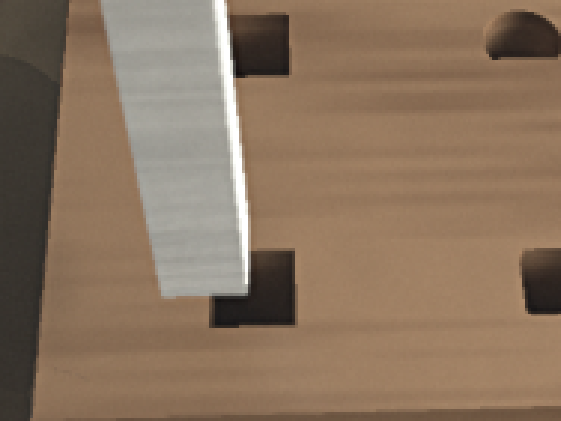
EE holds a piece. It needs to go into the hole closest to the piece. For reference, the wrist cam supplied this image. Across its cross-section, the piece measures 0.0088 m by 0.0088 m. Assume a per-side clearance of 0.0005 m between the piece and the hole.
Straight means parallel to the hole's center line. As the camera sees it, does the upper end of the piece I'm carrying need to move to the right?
Yes
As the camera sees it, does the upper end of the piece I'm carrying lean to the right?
No
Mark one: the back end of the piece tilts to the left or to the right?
left
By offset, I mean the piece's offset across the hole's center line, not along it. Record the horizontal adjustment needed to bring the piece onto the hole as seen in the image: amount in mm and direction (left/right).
4.9 mm right
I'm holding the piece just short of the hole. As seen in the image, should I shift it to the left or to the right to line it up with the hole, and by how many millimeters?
To the right, 4.9 mm
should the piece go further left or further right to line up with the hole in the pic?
further right
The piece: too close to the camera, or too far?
Too close
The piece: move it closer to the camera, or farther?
Farther
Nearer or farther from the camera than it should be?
nearer
